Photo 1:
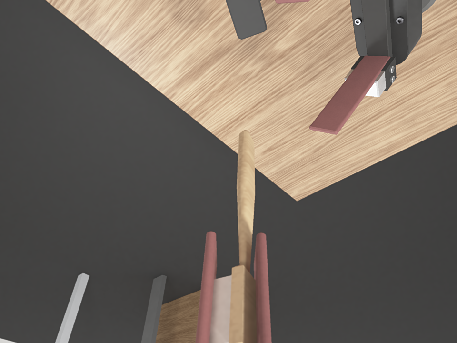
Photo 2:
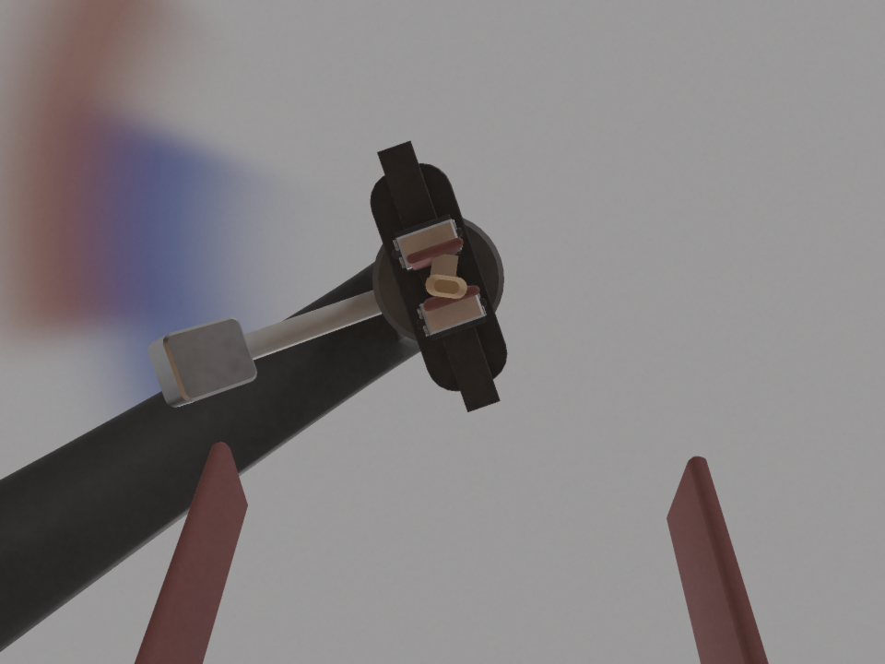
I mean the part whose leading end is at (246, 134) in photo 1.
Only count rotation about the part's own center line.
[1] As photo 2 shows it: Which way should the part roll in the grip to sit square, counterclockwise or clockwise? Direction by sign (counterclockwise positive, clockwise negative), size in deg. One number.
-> +27
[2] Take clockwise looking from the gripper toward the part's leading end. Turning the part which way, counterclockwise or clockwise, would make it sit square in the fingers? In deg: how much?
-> clockwise, 27 deg
